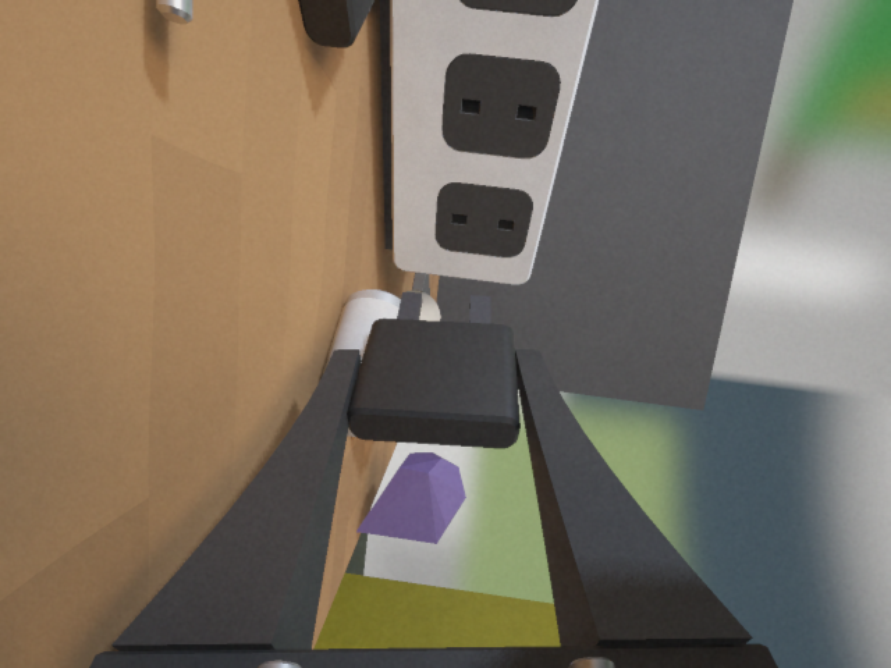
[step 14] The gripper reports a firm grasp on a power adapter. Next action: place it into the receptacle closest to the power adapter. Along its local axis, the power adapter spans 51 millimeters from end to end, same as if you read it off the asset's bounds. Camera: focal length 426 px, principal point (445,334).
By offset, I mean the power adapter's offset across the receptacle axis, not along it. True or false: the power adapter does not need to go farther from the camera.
False

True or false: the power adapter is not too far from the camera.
True

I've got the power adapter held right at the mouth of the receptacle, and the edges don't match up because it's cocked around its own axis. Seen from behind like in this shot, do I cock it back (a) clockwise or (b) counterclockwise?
a

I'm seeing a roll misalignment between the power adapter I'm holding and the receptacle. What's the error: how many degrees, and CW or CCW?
4° CCW

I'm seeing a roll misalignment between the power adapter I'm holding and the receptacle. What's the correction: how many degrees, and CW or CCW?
4° CW

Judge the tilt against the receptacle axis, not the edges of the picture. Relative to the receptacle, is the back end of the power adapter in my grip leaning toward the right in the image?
Yes

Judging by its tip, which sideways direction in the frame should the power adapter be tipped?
Right

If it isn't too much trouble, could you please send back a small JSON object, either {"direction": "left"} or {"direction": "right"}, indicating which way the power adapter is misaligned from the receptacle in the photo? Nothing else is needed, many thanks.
{"direction": "left"}

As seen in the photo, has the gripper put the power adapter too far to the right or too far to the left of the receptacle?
It has put it too far to the left.

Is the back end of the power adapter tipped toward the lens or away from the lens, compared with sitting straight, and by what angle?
Away from the lens, 2°
